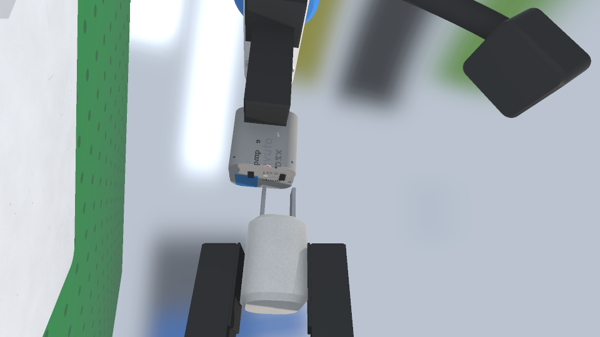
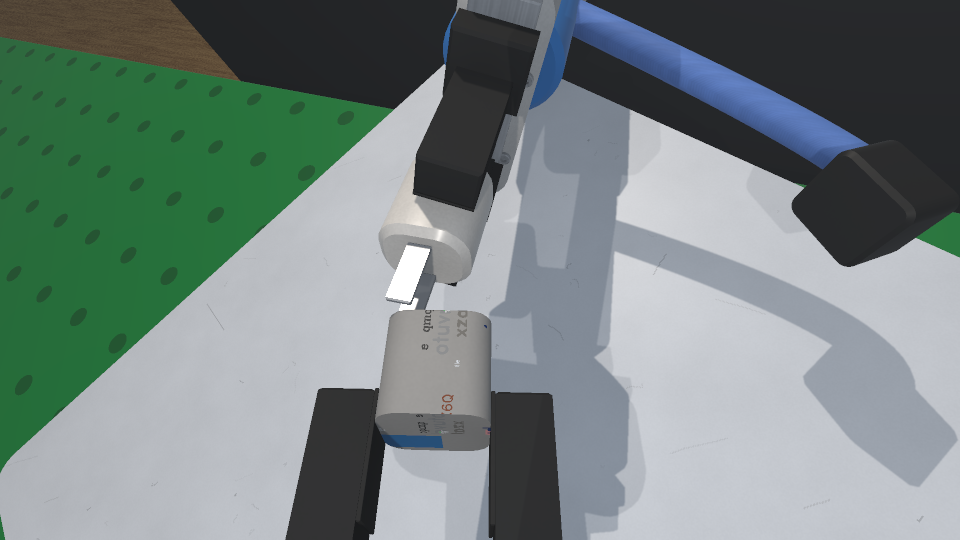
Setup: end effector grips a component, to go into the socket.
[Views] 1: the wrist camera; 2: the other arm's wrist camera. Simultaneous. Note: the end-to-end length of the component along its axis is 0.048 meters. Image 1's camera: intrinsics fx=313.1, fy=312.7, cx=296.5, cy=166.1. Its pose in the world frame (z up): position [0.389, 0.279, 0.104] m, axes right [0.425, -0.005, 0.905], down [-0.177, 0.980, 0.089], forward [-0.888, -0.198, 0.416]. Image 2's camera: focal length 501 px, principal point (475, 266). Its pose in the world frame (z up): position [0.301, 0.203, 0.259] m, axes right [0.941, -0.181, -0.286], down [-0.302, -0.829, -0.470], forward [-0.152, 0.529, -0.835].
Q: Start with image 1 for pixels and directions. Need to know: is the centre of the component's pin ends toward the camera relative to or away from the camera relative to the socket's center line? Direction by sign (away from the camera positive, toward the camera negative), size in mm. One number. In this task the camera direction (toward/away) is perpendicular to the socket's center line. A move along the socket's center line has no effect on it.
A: 11.9
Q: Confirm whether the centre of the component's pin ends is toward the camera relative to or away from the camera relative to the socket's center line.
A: away
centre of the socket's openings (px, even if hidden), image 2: (449, 332)
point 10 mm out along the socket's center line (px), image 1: (264, 199)
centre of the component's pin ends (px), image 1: (278, 189)
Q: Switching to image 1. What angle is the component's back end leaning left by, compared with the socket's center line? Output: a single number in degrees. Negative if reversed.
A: 0
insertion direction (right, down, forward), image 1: [0.03, -0.92, 0.40]
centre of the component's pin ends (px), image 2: (401, 315)
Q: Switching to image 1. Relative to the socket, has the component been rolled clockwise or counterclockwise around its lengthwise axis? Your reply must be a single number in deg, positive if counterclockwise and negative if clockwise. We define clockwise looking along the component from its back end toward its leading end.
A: -2
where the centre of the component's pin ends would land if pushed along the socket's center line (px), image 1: (278, 186)
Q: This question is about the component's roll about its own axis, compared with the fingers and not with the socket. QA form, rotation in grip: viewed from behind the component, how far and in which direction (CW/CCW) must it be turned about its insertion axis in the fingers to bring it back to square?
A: 11° CCW
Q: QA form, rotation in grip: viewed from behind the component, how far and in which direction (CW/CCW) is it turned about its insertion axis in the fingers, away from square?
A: 11° CW
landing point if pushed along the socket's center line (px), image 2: (401, 319)
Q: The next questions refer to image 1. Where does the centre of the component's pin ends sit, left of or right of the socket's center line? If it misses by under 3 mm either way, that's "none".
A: right
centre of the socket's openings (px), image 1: (266, 176)
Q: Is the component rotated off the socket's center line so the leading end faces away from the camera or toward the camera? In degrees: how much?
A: away, 12°
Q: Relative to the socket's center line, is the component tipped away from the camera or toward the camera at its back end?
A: toward
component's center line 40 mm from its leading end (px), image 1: (274, 282)
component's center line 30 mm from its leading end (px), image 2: (435, 226)
